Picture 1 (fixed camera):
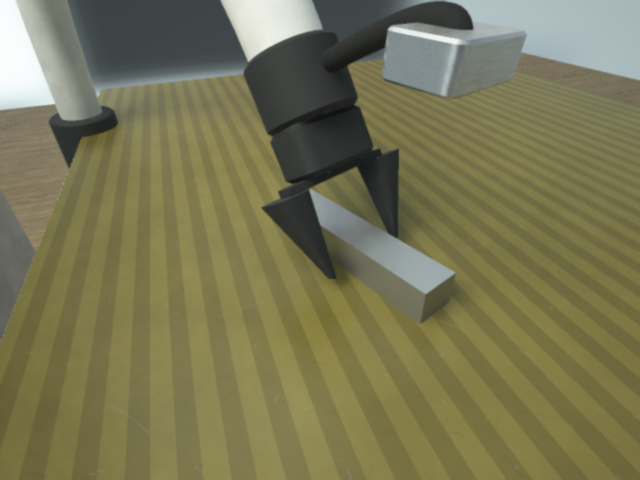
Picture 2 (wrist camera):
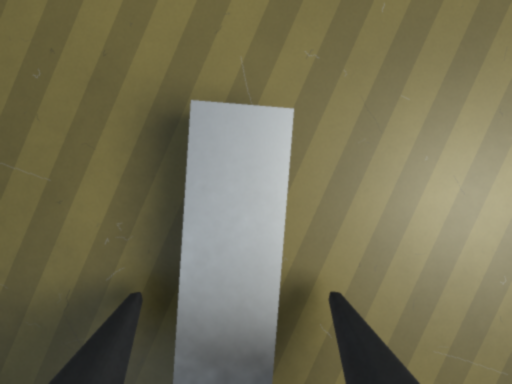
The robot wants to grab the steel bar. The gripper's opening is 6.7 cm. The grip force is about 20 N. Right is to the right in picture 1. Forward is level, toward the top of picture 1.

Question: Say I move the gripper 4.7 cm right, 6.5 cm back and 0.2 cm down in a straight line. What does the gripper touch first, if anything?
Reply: Nothing
